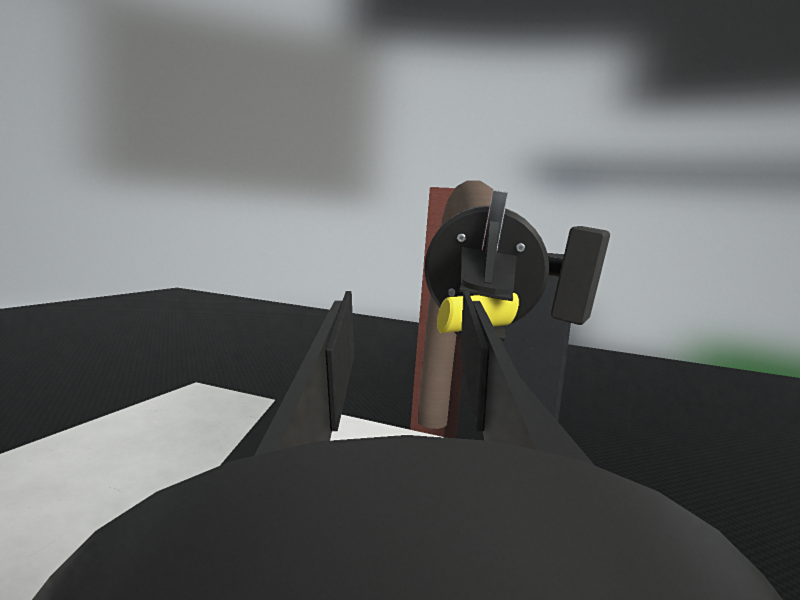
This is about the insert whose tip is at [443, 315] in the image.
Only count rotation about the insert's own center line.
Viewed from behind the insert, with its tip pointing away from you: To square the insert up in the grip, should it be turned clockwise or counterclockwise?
Clockwise
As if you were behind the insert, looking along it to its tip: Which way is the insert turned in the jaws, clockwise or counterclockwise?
Counterclockwise
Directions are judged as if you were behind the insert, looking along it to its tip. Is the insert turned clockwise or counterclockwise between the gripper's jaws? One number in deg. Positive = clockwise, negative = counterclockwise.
-10
